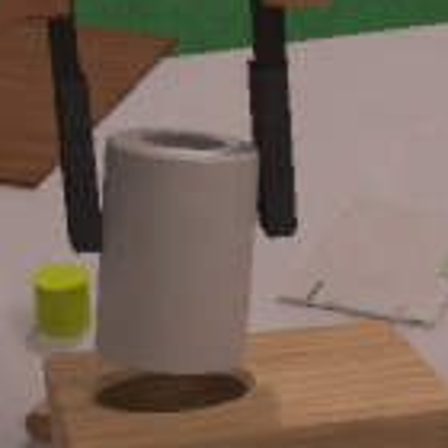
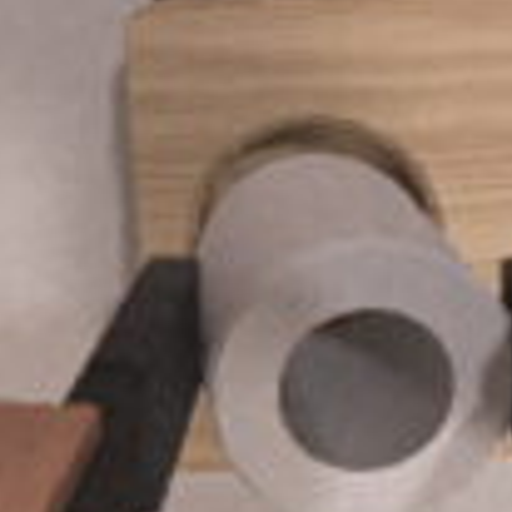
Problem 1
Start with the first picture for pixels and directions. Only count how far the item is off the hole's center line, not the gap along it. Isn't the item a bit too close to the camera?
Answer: Yes
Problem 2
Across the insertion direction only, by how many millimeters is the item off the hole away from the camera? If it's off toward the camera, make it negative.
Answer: -2.1 mm
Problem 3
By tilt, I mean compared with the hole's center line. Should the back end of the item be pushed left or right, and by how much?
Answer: Left, 8.0°
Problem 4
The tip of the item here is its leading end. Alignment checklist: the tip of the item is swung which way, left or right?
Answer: left
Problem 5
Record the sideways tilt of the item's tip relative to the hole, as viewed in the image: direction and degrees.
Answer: Left, 8.0°
